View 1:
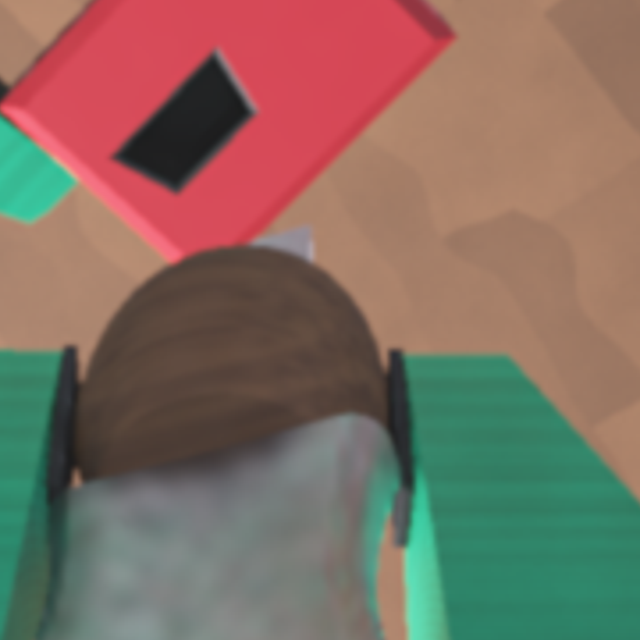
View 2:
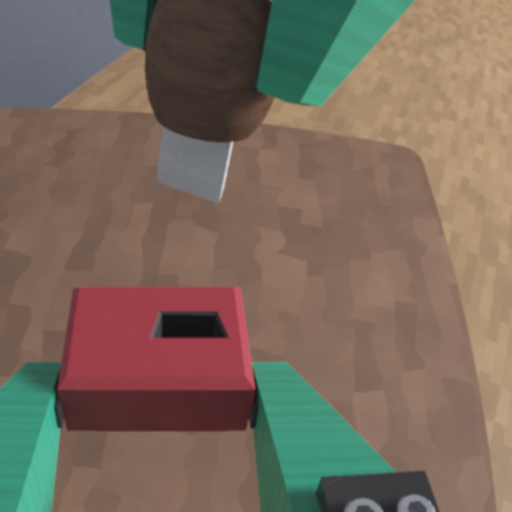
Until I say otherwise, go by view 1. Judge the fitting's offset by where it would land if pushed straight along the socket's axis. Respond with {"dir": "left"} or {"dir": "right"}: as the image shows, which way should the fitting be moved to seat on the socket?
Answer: {"dir": "left"}
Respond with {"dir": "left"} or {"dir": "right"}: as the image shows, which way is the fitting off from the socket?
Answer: {"dir": "right"}
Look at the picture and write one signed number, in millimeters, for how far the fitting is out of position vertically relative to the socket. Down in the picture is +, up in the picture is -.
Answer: +6 mm
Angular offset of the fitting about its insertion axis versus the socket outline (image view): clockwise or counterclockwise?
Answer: clockwise
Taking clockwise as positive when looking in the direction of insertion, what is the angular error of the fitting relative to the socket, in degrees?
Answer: 27.5°
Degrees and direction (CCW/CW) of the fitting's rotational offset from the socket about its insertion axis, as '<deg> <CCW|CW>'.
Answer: 27.5 CW
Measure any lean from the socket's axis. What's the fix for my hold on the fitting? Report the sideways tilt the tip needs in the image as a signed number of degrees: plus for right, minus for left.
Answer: -3.3°
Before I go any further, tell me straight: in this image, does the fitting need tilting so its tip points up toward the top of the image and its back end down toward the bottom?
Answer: No
